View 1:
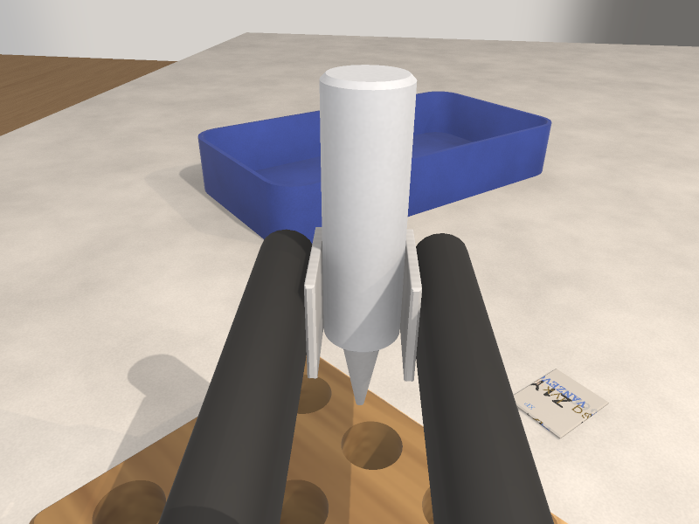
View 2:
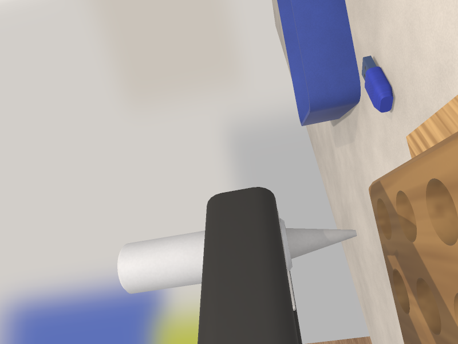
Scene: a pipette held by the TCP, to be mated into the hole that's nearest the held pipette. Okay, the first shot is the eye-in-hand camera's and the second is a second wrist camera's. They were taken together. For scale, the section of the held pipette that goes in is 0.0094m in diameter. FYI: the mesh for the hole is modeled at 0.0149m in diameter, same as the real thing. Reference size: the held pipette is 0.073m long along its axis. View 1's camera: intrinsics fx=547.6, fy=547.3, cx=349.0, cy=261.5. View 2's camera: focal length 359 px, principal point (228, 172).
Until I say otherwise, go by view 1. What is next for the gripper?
Shift the pipette 3.1 mm to the right. Then slide it straight in.
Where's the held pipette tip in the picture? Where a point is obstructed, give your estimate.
(359, 402)
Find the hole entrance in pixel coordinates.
(371, 444)
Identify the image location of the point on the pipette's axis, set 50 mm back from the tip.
(365, 201)
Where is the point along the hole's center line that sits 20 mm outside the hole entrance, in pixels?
(374, 382)
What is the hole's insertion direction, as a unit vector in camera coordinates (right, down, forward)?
[-0.01, 0.87, 0.50]
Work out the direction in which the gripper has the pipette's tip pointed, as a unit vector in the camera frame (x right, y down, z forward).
[-0.01, 0.87, 0.50]
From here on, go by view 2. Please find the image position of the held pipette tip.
(355, 232)
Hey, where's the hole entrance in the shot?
(405, 216)
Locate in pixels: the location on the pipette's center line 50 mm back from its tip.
(194, 258)
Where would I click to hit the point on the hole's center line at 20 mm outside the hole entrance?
(335, 227)
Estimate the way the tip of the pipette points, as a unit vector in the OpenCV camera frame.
[0.97, -0.18, -0.14]
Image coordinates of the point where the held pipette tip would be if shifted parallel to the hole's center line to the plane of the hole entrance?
(405, 225)
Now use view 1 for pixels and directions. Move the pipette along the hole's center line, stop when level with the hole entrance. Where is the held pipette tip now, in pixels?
(358, 446)
